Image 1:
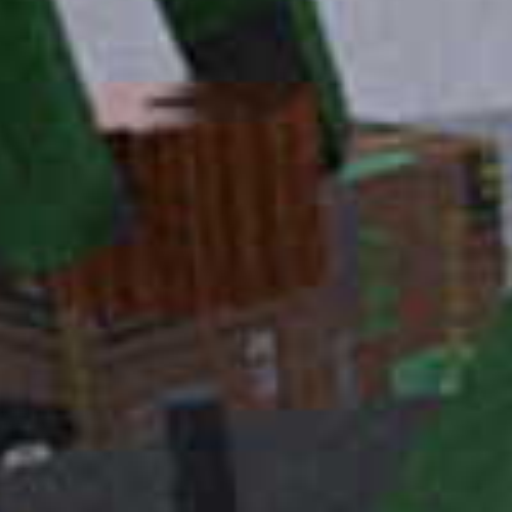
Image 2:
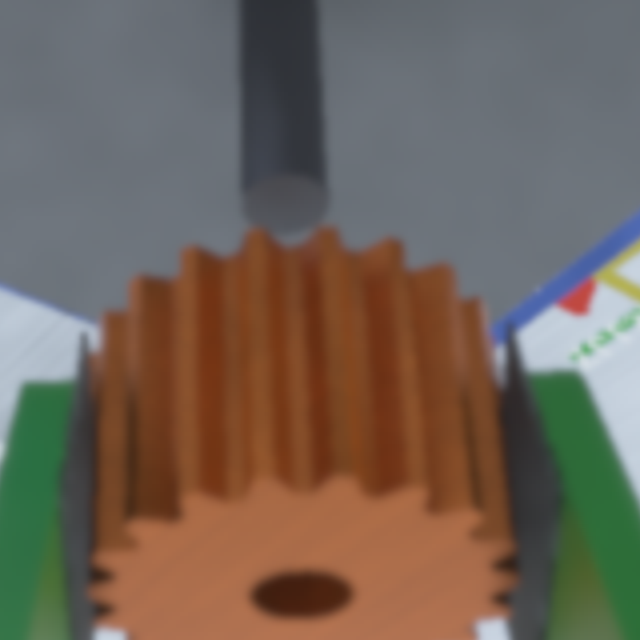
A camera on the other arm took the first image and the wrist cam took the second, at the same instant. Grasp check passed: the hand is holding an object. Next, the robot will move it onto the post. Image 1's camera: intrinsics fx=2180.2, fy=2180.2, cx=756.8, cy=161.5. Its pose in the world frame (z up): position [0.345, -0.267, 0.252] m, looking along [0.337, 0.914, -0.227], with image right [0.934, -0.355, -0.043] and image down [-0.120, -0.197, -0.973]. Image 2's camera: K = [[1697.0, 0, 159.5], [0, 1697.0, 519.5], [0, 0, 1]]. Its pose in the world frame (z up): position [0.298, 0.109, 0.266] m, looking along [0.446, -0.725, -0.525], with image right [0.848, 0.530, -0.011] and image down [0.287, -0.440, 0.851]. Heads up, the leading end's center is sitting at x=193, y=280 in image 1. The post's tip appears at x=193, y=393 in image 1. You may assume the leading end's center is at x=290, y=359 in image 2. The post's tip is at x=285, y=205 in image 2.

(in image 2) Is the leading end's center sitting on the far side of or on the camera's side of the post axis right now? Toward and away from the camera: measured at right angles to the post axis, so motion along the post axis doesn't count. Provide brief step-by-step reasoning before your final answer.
Image 2: leading end at x=290, y=359, post at x=285, y=205
Image 1: leading end at x=193, y=280, post at x=193, y=393
Let g be the gap along the axis, d the offset away from image 2's camera, and s the offset to the right in image 2
s ≈ 0.0 mm
In image 2 it looks 13.2 mm out along the axis: 0.74 g + 0.67 d = 13.2
In image 1 it looks 14.4 mm out along the axis: 0.95 g - 0.23 d + 0.2 s = 14.4
Solving: g = 15.7 mm, d = 2.3 mm
Answer: far side
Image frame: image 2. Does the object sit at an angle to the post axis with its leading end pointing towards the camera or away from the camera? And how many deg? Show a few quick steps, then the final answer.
If it were straight, the object would be seen about 53° from end-on
It's seen about 53° from end-on
Its rear end leans 53 - 53 = 0°
Answer: 0°
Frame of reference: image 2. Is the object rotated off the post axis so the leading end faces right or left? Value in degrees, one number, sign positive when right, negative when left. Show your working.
Leading end at x=290, y=359
20 mm back along its center line: x=300, y=556
If it were straight, that would be at x=297, y=556
The difference has a component of 2.1 px right
At about 12.34 px/mm, that's 2.1 / 12.34 = 0.2 mm
Its rear end leans asin(0.2 / 20) = 1° that way, so its leading end points left
Answer: -1
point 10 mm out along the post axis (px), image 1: x=185, y=320
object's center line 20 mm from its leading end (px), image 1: x=178, y=129
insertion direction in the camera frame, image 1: [0.04, 0.97, 0.23]
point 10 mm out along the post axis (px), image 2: x=288, y=291
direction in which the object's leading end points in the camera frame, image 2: [0.00, -0.85, 0.52]
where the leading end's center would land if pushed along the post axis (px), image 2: x=285, y=222
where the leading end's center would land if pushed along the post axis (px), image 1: x=205, y=395
